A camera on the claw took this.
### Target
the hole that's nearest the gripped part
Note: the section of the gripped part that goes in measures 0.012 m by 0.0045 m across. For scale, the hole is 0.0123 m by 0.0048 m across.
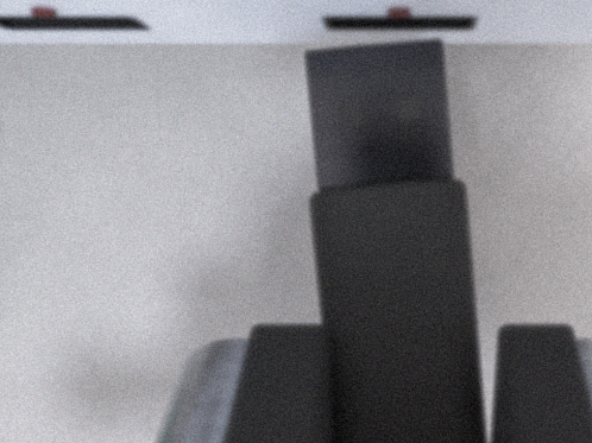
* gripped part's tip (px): (374, 48)
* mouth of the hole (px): (399, 23)
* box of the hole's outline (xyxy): [327, 16, 472, 29]
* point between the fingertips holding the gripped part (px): (412, 436)
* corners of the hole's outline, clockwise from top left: (327, 16), (472, 16), (468, 29), (332, 29)
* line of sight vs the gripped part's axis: 79 degrees
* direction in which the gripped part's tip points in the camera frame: [-0.09, -0.99, -0.11]
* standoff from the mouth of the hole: 2.1 mm
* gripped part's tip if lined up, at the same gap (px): (400, 48)
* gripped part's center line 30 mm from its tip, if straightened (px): (375, 384)
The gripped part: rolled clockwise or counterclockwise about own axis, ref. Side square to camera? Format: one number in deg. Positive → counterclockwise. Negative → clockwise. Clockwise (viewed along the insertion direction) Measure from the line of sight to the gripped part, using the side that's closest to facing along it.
+1
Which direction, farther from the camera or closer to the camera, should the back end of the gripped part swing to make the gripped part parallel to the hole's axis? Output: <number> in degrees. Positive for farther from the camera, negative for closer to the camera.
0
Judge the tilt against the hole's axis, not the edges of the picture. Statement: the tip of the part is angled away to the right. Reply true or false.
false
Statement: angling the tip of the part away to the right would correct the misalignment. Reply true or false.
true
